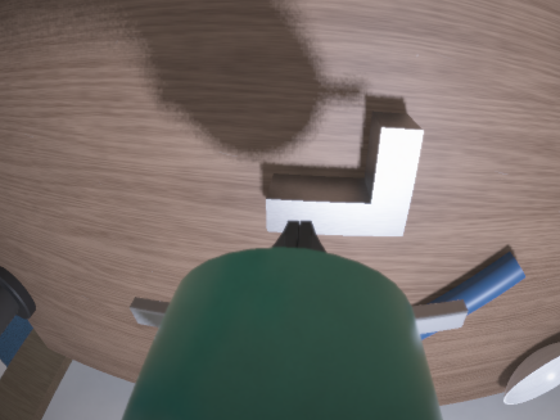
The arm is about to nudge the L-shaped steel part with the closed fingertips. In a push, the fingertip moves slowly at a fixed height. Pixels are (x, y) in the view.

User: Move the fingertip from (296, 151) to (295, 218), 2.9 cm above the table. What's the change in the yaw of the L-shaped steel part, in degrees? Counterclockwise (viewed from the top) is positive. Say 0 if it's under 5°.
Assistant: 21
